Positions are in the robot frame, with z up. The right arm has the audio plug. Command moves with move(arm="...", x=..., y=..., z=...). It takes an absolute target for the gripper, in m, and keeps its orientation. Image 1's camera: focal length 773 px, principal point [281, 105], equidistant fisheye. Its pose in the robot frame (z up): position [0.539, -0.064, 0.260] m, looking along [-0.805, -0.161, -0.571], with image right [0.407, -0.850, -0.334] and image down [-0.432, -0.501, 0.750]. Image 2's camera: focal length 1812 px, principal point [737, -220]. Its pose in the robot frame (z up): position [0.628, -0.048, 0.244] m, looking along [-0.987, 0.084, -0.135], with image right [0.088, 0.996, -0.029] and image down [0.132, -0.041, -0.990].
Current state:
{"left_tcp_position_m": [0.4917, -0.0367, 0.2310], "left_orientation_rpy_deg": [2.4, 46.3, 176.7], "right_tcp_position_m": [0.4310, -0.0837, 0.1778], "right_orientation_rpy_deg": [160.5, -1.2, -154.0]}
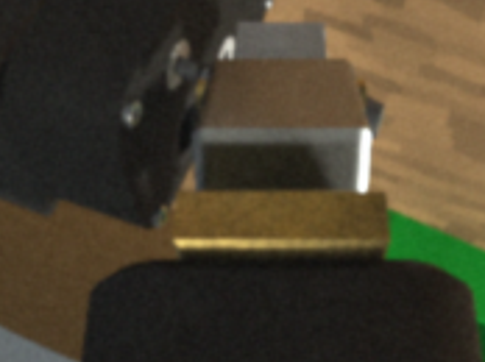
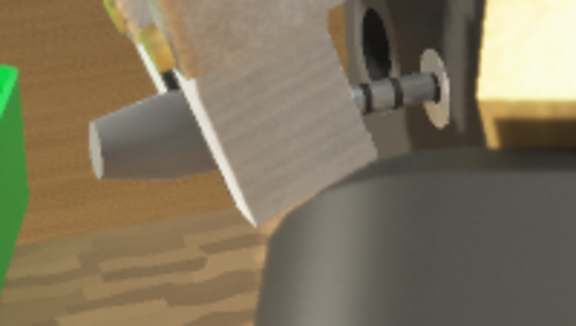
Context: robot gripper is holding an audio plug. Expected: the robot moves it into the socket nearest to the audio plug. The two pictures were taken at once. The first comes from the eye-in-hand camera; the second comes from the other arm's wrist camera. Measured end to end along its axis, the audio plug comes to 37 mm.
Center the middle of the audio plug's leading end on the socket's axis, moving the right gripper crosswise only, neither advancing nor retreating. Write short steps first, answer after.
Now at [0.4310, -0.0837, 0.1778]
Move by [0.0004, 0.0002, -0.0002]
x: 0.4310 + 0.0004 = 0.4314
y: -0.0837 + 0.0002 = -0.0835
z: 0.1778 - 0.0002 = 0.1776
Answer: move(arm="right", x=0.4314, y=-0.0835, z=0.1776)
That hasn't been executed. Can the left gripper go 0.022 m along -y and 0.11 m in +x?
move(arm="left", x=0.6017, y=-0.0587, z=0.2310)
